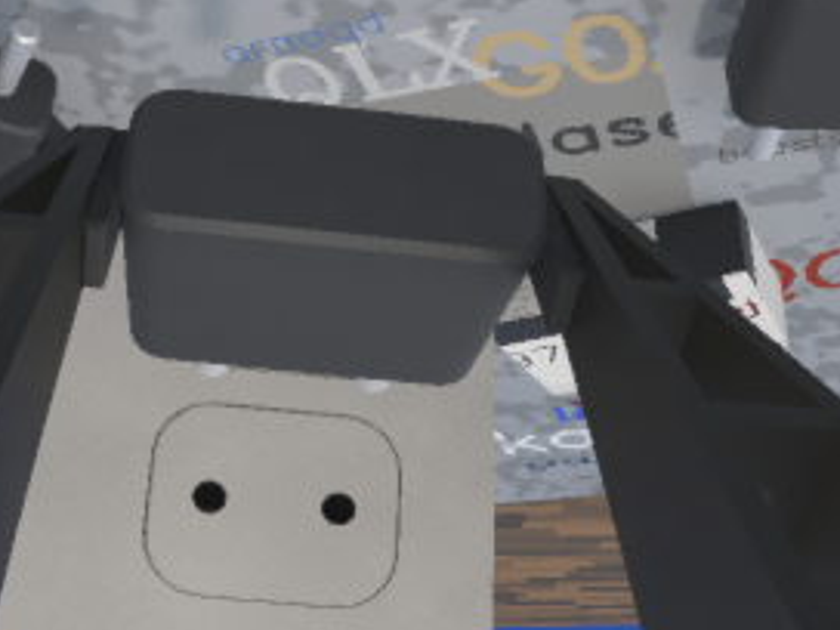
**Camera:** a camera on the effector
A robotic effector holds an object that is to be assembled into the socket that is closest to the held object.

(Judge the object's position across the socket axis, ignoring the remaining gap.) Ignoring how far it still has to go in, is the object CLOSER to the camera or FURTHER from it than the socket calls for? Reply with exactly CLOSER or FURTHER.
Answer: FURTHER
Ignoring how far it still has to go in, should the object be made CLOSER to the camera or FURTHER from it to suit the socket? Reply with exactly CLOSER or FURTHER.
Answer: CLOSER
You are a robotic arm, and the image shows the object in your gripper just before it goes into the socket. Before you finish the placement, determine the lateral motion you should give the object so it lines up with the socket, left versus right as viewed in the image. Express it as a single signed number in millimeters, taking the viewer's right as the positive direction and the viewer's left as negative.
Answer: +2.2 mm
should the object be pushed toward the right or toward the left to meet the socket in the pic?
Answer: toward the right
